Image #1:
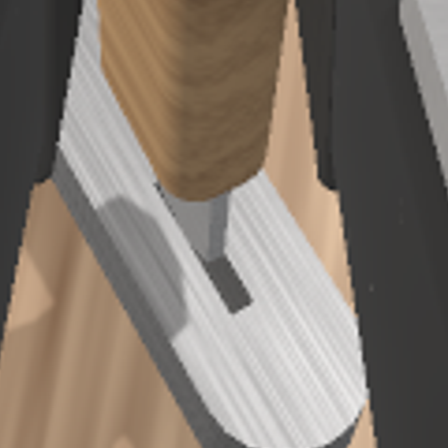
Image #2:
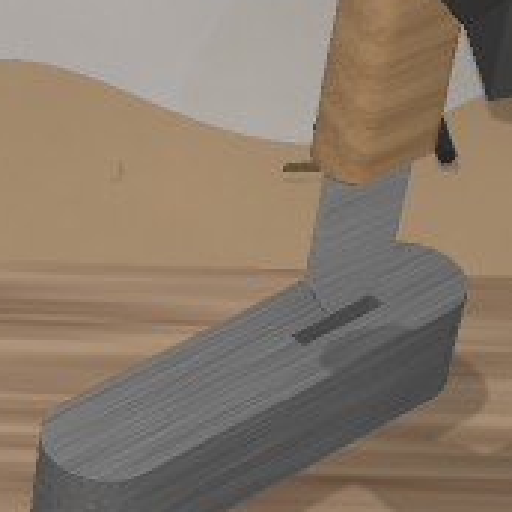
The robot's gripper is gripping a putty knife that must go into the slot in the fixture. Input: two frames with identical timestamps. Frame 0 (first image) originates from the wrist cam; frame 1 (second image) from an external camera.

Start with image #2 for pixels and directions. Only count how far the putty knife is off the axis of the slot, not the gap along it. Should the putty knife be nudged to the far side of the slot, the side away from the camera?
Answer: Yes
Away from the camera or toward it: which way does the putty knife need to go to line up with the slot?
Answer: away
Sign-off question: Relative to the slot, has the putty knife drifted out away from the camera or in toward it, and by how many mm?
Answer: In toward the camera, 3 mm
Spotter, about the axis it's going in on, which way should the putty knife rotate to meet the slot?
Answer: Counterclockwise
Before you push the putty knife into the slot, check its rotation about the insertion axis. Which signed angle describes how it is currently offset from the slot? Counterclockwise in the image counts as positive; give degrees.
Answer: -3°
